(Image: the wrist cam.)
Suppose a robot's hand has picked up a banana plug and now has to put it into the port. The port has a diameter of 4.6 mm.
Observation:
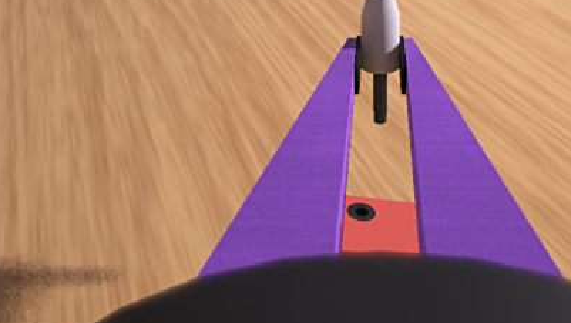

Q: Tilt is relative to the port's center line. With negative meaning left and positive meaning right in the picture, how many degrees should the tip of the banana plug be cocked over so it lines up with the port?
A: -9°
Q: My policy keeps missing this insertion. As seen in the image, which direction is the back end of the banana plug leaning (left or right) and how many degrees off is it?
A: Left, 9 degrees
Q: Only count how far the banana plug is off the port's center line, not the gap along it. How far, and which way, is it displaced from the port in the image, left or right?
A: 1 mm right
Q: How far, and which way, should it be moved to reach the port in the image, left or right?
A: 1 mm left
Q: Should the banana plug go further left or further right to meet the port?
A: left
